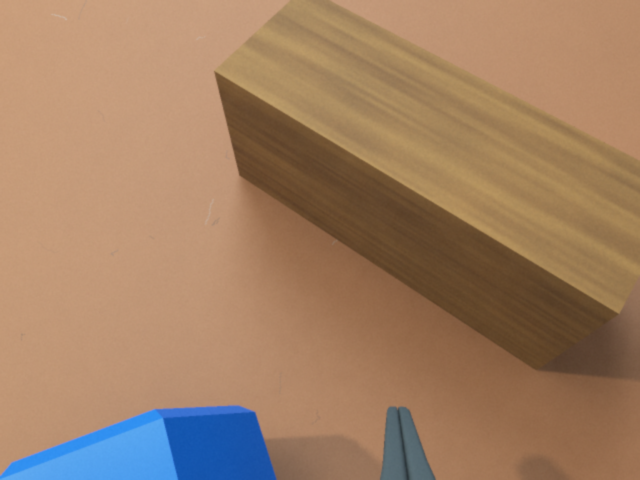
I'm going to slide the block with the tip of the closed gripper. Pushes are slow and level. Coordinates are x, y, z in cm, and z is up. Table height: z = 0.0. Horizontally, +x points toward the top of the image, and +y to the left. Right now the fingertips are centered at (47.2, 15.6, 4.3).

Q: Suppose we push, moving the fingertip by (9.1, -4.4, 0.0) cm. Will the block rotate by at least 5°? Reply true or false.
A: true

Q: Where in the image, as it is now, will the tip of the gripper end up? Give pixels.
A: (528, 93)

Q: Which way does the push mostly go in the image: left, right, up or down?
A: up

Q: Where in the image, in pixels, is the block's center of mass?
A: (420, 179)
